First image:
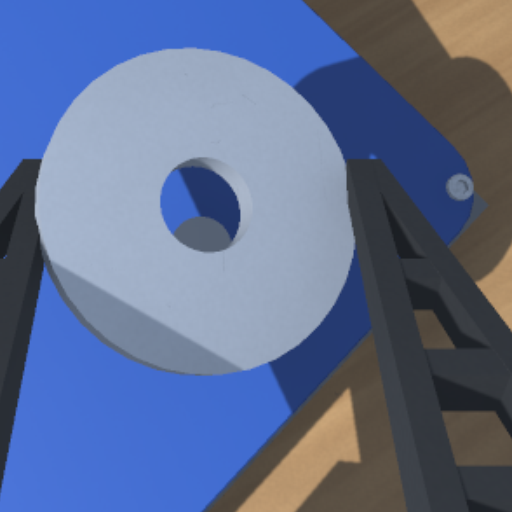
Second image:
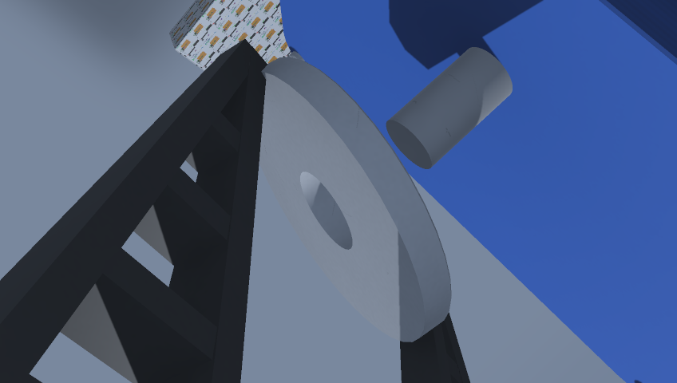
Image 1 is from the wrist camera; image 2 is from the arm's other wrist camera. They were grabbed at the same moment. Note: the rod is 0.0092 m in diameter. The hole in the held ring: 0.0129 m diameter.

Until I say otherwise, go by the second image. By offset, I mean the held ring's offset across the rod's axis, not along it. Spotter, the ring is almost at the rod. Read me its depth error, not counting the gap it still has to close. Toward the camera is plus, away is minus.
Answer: -3.6 mm
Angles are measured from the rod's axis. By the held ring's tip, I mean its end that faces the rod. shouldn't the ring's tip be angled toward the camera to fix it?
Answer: yes
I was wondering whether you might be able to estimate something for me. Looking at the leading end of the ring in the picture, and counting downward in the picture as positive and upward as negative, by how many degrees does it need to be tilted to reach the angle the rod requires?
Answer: -10°
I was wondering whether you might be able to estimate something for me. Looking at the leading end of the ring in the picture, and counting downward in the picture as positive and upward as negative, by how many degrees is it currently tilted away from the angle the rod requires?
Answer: +10°
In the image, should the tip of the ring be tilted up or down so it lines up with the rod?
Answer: up
